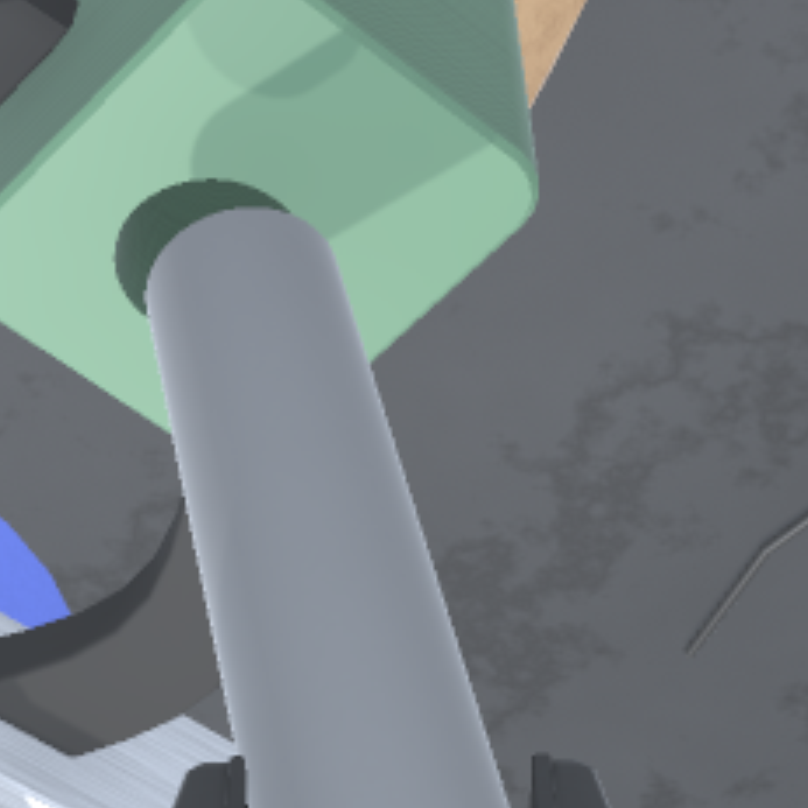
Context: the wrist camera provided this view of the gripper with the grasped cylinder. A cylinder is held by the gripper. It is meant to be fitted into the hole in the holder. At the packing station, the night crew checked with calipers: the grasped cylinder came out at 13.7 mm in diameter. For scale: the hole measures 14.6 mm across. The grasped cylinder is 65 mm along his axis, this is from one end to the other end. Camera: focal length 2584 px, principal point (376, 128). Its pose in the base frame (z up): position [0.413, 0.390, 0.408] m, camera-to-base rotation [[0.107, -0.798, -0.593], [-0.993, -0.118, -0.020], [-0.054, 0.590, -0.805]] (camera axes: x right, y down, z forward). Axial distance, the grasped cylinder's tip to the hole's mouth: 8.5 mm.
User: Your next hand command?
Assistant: Swing the cylinder's tail end 10 degrees to the left, pivoting on its tip. Shift the cylinder 2 mm to the left and 5 mm away from the viewer. Then slide it straight in.

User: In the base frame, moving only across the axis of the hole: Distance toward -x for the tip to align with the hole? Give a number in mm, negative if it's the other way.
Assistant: 5

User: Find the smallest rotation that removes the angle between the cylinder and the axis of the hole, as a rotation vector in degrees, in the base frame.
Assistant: [-10, -1, 1]

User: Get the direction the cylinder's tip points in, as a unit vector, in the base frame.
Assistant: [-0.10, 0.23, -0.97]

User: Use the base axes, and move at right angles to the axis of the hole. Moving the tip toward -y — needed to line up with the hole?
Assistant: no

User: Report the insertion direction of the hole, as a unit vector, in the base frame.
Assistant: [-0.08, 0.07, -0.99]
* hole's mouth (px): (212, 260)
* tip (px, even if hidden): (239, 274)
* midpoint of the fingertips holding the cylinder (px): (390, 791)
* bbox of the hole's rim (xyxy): [114, 179, 309, 338]
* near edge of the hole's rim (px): (215, 179)
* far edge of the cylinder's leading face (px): (236, 333)
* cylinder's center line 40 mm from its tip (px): (341, 668)
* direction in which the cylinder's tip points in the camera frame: [-0.19, -0.52, 0.83]
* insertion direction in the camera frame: [-0.02, -0.53, 0.85]
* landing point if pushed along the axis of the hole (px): (242, 207)
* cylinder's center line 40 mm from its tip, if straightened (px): (223, 679)
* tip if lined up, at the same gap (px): (208, 329)
